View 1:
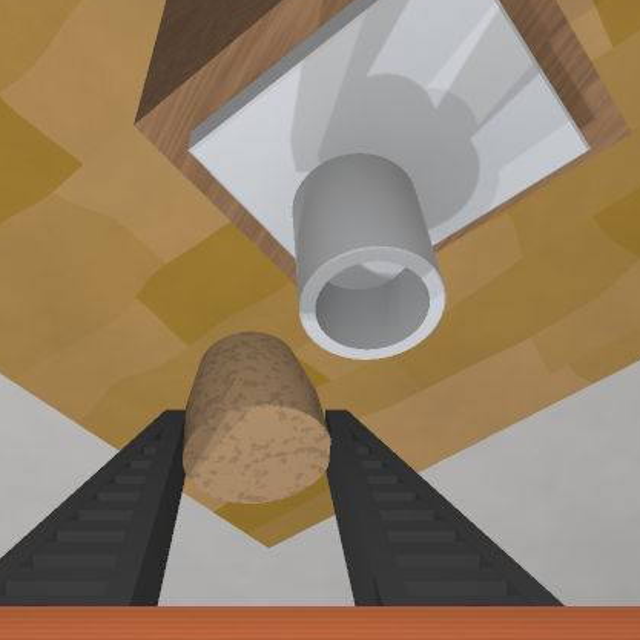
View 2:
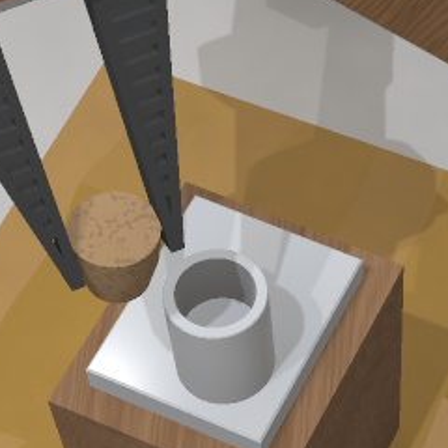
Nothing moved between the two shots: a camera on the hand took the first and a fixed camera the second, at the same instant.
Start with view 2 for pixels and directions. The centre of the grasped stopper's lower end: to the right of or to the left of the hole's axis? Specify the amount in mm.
Left, 27.3 mm
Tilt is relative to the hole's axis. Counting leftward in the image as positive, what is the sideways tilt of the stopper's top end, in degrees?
-4.8°
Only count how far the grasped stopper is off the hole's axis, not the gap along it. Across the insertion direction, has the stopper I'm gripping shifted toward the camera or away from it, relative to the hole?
It has shifted toward the camera.
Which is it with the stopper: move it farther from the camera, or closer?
Move it farther from the camera, 3.1 mm.
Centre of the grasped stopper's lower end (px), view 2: x=118, y=276
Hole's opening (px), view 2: x=215, y=292
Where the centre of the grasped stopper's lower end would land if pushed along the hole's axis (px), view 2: x=127, y=317
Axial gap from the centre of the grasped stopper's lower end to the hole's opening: 22.5 mm
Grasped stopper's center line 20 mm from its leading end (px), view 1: x=256, y=446
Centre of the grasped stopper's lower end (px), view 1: x=247, y=368
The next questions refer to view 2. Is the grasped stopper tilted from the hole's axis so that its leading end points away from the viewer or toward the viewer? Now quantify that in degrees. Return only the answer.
Toward, 1.1°
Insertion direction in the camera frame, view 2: [0.01, 0.46, 0.89]
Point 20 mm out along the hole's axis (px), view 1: x=383, y=370
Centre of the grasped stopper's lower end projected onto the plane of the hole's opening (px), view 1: x=248, y=296
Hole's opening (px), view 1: x=372, y=307
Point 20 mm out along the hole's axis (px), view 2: x=209, y=255
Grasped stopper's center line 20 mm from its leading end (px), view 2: x=114, y=234
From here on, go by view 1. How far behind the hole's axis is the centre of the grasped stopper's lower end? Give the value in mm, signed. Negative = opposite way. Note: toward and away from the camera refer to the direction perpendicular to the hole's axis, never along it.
-6.1
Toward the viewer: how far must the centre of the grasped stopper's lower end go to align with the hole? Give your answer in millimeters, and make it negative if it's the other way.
-6.1
